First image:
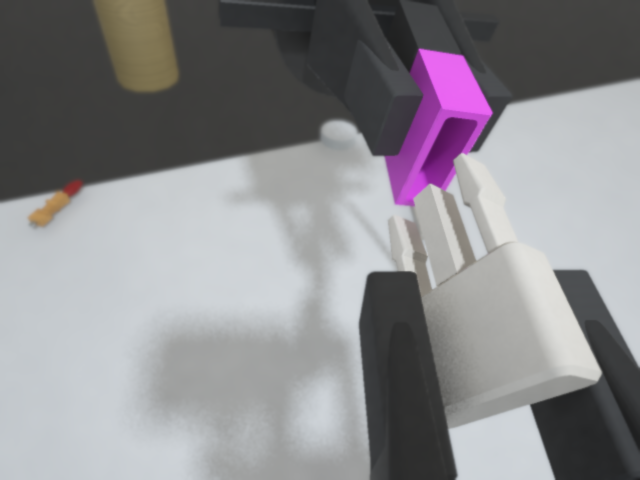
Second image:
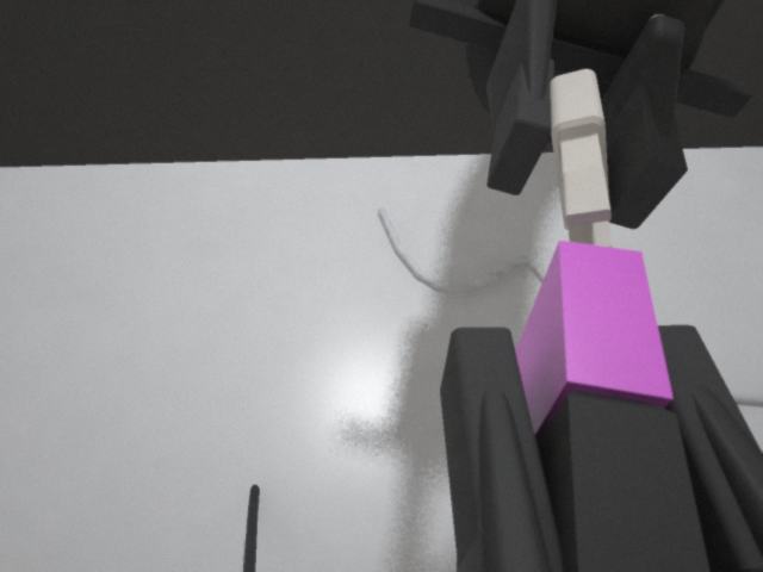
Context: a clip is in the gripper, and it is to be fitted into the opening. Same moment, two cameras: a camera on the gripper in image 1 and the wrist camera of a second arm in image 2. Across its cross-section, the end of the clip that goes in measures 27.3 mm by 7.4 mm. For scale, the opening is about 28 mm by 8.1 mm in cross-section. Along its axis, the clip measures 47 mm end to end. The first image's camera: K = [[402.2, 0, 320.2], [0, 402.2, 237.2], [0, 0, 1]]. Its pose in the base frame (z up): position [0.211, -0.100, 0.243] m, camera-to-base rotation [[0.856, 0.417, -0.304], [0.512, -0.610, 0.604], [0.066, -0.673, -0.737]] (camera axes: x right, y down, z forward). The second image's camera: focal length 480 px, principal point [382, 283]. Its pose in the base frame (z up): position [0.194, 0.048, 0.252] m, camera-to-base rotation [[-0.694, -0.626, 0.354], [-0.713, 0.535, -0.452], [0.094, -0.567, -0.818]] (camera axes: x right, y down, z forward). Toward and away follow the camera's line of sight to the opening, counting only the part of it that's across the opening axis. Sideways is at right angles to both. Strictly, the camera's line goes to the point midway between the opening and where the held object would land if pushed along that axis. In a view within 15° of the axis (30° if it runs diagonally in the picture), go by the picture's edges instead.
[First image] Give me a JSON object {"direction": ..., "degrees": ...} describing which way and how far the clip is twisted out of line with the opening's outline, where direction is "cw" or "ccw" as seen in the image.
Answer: {"direction": "cw", "degrees": 21}
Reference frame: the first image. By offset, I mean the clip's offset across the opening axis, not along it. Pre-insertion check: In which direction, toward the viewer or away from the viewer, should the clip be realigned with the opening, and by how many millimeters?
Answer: Away from the viewer, 3.5 mm
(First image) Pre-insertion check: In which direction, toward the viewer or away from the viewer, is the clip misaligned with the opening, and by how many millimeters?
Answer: Toward the viewer, 3.5 mm
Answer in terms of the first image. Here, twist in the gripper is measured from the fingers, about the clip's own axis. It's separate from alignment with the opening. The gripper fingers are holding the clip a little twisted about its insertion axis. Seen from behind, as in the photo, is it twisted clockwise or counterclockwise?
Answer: Clockwise
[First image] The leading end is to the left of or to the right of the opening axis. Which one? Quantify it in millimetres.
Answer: 3.3 mm left
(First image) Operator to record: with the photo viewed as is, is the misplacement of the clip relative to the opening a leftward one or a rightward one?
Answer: Leftward
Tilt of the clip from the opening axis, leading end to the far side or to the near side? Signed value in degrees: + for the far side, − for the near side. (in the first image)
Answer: 0
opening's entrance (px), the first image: [438, 165]
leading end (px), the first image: [432, 195]
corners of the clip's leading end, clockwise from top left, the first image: [386, 220], [461, 152], [485, 165], [409, 229]
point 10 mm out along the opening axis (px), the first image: [448, 193]
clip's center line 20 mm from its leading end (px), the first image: [454, 267]
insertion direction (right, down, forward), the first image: [-0.05, -0.79, 0.61]
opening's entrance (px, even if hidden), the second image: [568, 307]
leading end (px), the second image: [591, 260]
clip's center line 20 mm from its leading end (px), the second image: [584, 194]
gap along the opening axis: 11.9 mm
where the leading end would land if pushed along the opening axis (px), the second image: [597, 308]
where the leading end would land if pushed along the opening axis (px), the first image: [422, 160]
